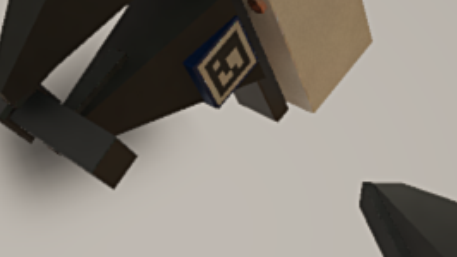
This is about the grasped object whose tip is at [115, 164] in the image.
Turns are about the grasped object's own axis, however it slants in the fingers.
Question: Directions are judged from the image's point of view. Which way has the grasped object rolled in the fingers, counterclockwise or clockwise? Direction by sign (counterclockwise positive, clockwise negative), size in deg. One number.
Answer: 7.6
